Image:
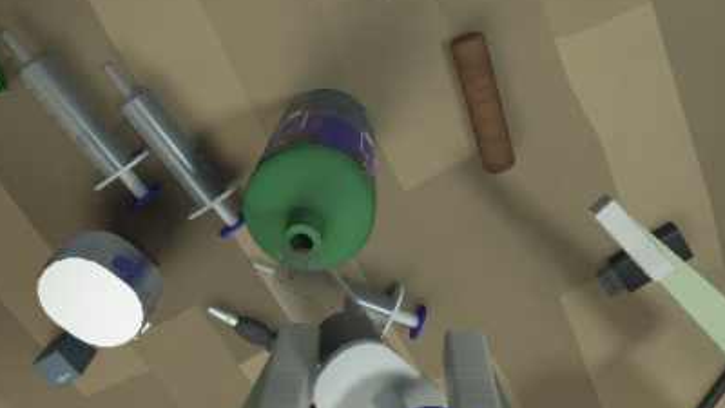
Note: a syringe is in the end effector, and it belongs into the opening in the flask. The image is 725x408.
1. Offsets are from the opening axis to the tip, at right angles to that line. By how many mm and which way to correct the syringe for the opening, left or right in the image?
3.9 mm right

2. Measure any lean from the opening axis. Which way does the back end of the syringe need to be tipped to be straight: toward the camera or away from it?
The back end needs to be tipped away from the camera.

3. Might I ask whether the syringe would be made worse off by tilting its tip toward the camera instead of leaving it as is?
No

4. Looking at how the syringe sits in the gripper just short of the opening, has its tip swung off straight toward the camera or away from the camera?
Its tip has swung 7° away from the camera.

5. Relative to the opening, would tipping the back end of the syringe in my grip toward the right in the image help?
No

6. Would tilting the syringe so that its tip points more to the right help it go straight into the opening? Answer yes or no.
yes

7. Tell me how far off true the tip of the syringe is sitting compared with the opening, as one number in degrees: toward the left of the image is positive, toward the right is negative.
20°

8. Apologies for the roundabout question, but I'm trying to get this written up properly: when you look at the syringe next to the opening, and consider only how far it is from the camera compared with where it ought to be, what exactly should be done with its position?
Move it farther from the camera

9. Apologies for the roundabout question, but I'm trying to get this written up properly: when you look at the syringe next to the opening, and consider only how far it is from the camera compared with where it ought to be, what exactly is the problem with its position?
It's too close to the camera

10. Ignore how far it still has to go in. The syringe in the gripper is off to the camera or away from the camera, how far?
To the camera, 1.9 mm.
